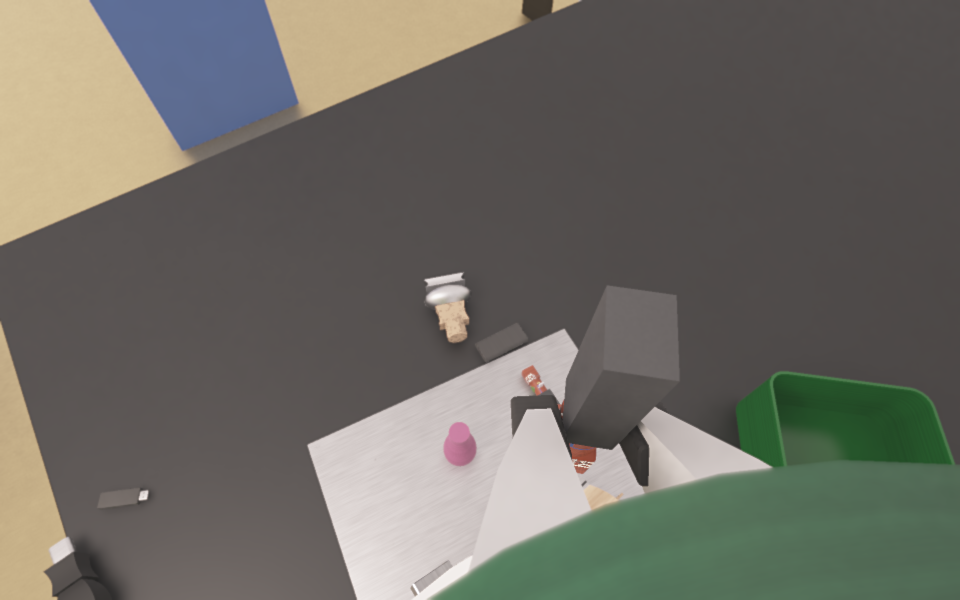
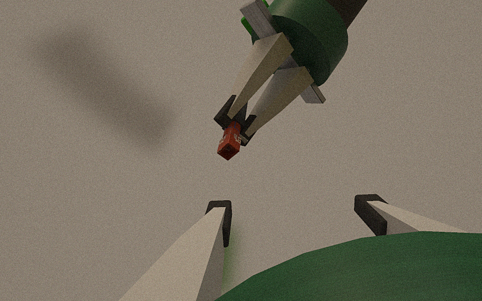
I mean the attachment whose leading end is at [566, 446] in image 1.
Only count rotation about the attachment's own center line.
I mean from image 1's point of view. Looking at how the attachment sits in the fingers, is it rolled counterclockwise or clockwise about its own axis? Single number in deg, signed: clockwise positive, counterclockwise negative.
+11

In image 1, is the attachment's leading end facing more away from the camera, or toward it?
away

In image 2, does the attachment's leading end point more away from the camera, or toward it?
toward

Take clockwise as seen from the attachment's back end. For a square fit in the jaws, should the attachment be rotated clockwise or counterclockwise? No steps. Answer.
counterclockwise

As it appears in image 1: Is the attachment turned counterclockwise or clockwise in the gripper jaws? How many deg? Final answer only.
clockwise, 11 degrees
